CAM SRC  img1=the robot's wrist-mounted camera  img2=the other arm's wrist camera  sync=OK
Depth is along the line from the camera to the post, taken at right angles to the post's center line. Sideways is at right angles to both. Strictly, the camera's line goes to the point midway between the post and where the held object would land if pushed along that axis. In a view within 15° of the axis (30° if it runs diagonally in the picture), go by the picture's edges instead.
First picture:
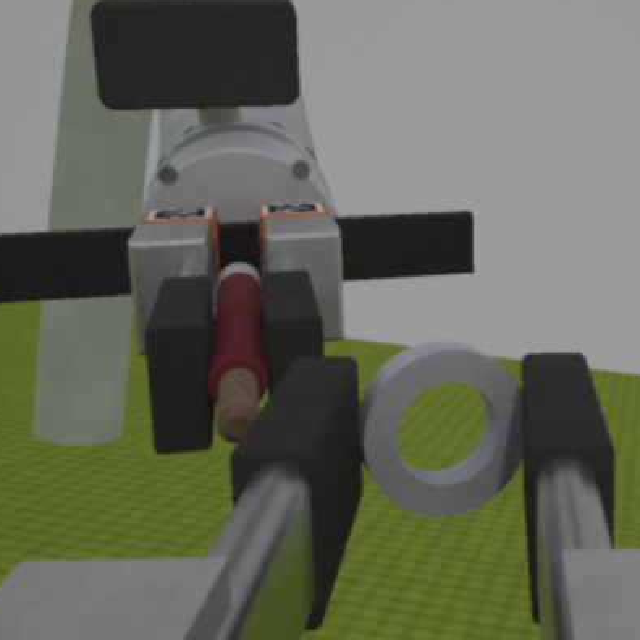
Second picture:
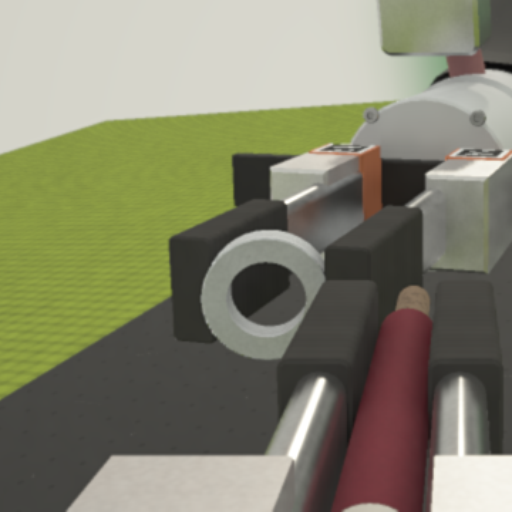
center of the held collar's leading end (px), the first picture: [437, 421]
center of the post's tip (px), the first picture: [238, 427]
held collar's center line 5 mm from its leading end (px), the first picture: [446, 432]
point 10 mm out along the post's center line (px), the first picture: [237, 453]
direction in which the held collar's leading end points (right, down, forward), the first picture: [-0.33, -0.14, 0.93]
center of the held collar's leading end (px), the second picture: [266, 299]
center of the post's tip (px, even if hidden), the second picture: [414, 299]
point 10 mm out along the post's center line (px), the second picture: [416, 285]
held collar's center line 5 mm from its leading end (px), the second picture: [269, 291]
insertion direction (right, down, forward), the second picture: [0.00, 0.15, -0.99]
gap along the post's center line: 3.0 mm
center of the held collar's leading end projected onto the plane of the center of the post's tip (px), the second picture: [263, 304]
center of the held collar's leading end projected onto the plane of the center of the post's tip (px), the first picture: [433, 415]
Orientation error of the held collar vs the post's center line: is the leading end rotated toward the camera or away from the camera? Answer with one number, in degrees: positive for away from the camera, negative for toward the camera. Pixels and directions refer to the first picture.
+1
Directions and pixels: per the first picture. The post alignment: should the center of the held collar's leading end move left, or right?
left
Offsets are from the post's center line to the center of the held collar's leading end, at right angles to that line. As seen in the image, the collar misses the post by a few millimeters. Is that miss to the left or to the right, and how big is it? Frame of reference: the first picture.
To the right, 27.7 mm
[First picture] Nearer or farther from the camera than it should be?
farther
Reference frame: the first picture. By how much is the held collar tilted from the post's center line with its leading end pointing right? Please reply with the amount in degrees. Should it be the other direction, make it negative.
-6
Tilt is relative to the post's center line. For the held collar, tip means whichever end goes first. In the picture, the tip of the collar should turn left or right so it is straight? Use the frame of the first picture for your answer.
right
